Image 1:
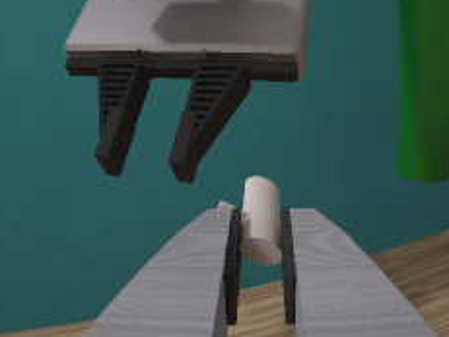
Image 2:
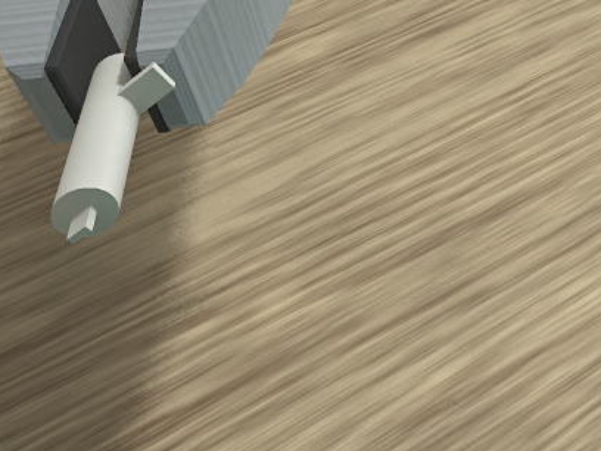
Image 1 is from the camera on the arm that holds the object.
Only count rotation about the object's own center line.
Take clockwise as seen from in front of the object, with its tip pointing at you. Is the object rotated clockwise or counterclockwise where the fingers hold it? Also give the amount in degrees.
counterclockwise, 27°

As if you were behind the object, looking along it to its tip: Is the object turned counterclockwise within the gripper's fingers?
no

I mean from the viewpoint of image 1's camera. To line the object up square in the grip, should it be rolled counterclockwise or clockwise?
counterclockwise

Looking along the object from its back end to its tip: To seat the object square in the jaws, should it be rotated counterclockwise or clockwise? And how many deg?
counterclockwise, 27°
